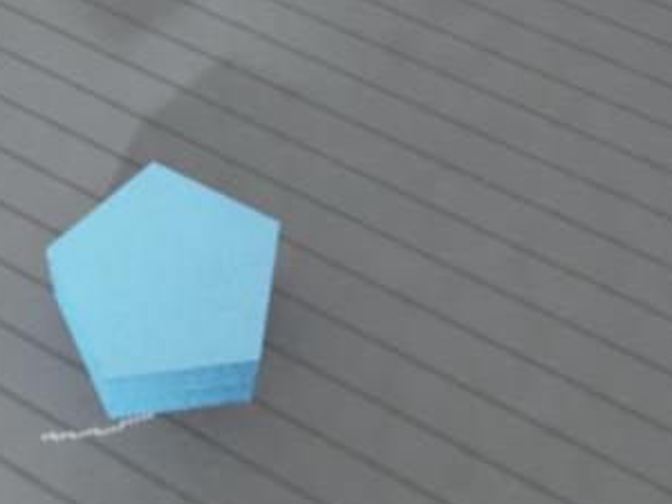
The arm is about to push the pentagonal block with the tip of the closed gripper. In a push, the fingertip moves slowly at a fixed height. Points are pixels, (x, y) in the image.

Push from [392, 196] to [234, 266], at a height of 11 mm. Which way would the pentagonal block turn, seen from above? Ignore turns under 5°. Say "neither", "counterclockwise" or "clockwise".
neither
